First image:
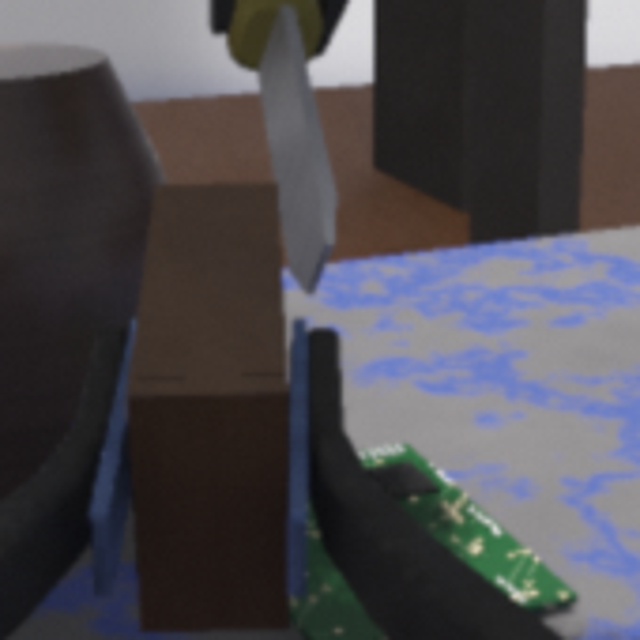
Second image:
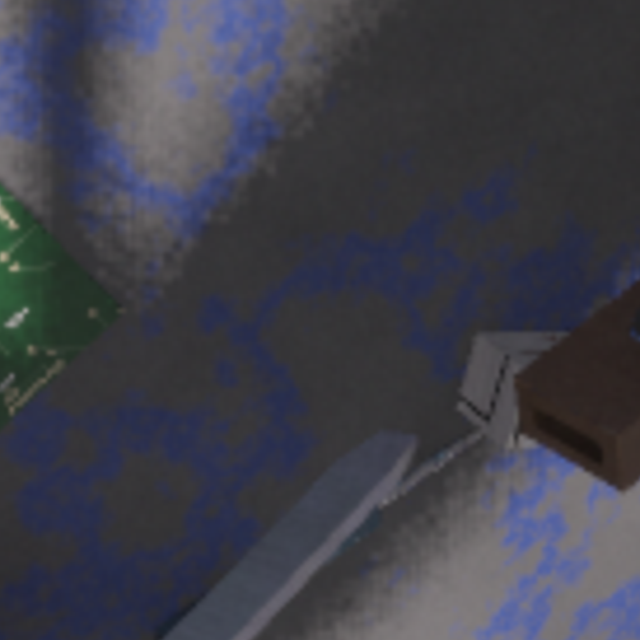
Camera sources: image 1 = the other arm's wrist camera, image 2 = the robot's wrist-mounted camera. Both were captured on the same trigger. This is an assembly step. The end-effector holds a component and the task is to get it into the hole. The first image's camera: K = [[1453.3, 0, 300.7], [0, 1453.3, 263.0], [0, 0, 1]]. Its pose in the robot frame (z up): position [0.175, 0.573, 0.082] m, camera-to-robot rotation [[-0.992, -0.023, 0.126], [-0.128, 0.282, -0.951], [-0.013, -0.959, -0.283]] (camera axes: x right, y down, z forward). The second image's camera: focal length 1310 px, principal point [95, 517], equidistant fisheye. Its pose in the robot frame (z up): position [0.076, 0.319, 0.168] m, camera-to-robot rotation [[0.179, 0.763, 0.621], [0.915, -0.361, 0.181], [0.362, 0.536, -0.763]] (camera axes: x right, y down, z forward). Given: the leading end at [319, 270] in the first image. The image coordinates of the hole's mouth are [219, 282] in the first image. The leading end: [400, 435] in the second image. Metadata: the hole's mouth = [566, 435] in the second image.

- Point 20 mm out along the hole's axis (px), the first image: [222, 207]
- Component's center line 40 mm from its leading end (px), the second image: [225, 619]
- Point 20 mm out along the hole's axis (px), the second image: [479, 505]
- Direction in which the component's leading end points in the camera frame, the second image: [0.69, -0.67, 0.27]
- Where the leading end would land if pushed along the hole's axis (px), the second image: [510, 352]
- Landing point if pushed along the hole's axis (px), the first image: [330, 367]
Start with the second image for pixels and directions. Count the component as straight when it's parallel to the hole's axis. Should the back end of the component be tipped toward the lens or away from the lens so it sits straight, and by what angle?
Away from the lens, 3°
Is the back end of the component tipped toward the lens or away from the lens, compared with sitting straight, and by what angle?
Toward the lens, 3°
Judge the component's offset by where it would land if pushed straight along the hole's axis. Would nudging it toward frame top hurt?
Yes
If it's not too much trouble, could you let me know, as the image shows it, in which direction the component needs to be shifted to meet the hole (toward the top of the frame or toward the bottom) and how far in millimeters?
Toward the bottom of the frame, 16 mm
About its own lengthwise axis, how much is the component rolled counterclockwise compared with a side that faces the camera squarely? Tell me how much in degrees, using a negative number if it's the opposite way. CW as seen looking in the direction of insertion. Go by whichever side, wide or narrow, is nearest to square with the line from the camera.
-33
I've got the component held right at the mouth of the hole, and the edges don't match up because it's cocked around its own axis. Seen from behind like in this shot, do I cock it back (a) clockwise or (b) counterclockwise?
a
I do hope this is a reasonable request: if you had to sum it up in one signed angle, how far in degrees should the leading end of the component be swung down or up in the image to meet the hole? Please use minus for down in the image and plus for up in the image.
-9°
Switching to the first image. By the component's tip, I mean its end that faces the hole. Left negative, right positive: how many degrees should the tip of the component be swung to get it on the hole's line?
-3°
